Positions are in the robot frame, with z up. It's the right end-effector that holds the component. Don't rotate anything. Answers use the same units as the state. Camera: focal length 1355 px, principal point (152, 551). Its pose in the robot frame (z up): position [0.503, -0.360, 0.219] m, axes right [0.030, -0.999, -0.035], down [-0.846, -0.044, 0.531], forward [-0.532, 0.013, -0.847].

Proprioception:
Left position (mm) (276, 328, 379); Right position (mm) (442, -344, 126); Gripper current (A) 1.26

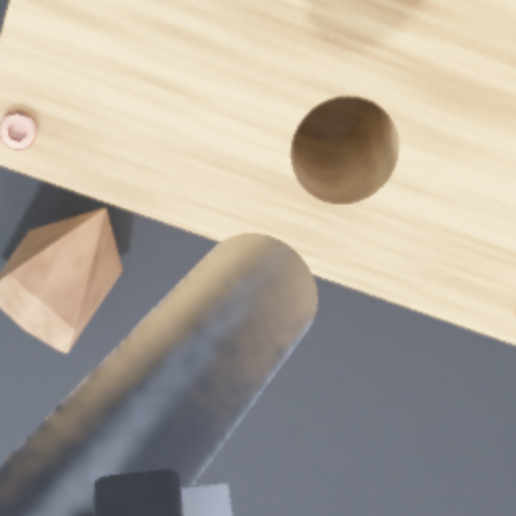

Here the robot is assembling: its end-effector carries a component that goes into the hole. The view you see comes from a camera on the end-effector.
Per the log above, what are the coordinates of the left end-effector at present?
(276, 328, 379)
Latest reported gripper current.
1.26 A
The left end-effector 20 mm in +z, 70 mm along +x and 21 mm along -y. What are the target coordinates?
(346, 307, 399)
